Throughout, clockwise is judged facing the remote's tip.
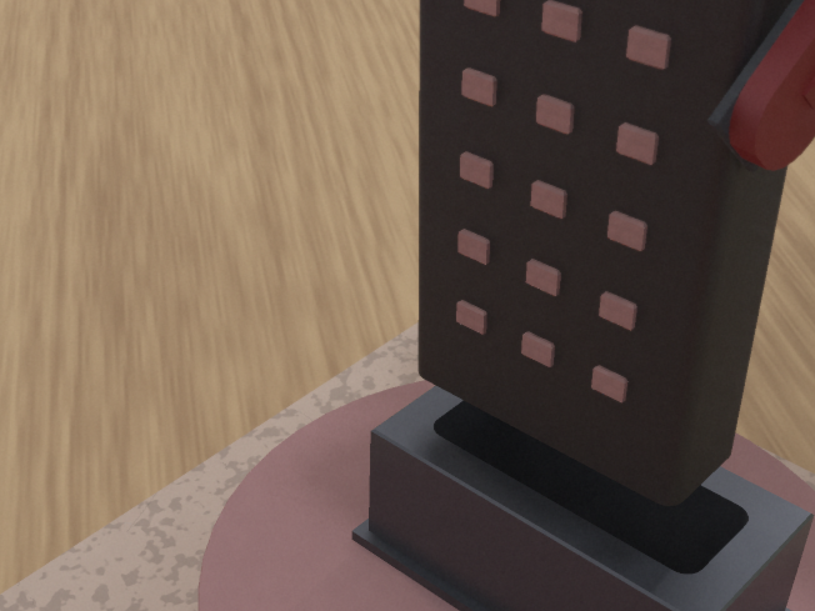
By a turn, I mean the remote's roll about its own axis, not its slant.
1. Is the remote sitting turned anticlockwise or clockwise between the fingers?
Clockwise

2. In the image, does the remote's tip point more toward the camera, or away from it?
Away
